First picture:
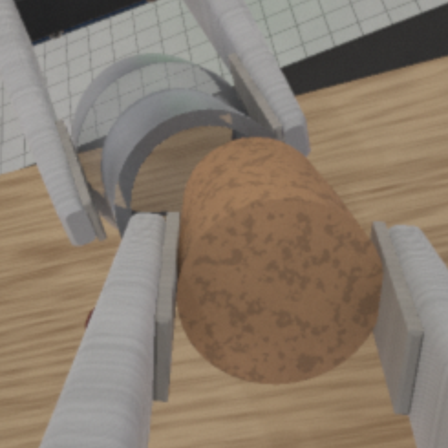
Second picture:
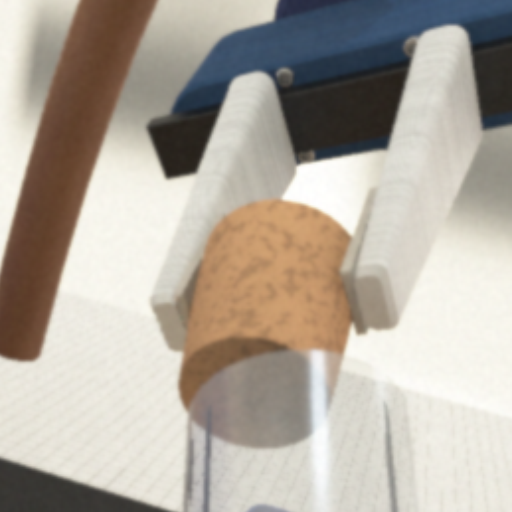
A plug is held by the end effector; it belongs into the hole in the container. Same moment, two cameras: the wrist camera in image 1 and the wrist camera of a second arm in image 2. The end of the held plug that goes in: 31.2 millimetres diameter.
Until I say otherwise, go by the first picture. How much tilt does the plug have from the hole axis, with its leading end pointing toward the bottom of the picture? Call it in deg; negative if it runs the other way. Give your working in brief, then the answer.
Leading end at (253, 204)
30 mm back along its center line: (273, 272)
If it were straight, that would be at (294, 245)
The difference has a component of 27.4 px toward the bottom of the picture
At about 5.8 px/mm, that's 27.4 / 5.8 = 4.7 mm
Its back end leans asin(4.7 / 30) = 9° that way, so its leading end points toward the top of the picture
Final answer: -9

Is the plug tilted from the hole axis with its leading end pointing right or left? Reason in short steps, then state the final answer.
Leading end at (253, 204)
30 mm back along its center line: (273, 272)
If it were straight, that would be at (294, 245)
The difference has a component of 19.1 px left
At about 5.86 px/mm, that's 19.1 / 5.86 = 3.3 mm
Its back end leans asin(3.3 / 30) = 6° that way, so its leading end points right
Final answer: Right

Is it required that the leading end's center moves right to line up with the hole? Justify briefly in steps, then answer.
Leading end at (253, 204), hole at (208, 202)
Gap along the axis ≈ 7.3 mm
Pushed straight in, it lands at (244, 196)
Its miss has a component of 36.9 px right
Scale that way ≈ 4.75 px/mm
Offset = 36.9 / 4.75 = 7.8 mm
Final answer: No

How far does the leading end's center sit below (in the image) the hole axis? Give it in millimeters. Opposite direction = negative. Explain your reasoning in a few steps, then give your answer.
Leading end at (253, 204), hole at (208, 202)
Gap along the axis ≈ 7.3 mm
Pushed straight in, it lands at (244, 196)
Its miss has a component of 4.8 px toward the top of the picture
Scale that way ≈ 4.72 px/mm
Offset = 4.8 / 4.72 = 1.0 mm
Final answer: -1.0
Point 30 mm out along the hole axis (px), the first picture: (239, 241)
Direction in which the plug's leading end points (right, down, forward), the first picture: [-0.03, -0.34, 0.94]
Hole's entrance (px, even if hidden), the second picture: (296, 423)
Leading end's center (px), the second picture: (253, 396)
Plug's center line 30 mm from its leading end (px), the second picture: (276, 293)
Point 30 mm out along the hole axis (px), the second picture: (293, 300)
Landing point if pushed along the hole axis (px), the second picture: (253, 428)
